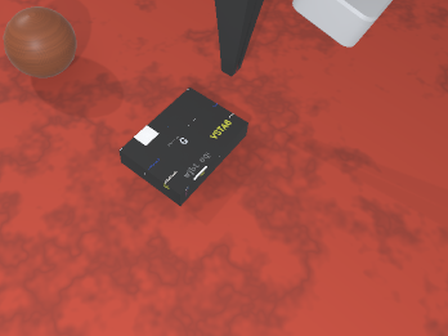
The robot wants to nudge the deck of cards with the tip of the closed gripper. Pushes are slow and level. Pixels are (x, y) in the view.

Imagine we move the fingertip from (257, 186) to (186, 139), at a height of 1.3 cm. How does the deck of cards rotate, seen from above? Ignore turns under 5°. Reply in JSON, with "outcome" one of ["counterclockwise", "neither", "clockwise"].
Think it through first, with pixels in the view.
In the view, it goes mostly left.
The center of mass is at (185, 142).
The push's line passes through the center of mass.
Pushing left, through the center of mass, slides it with almost no turn.
Answer: {"outcome": "neither"}
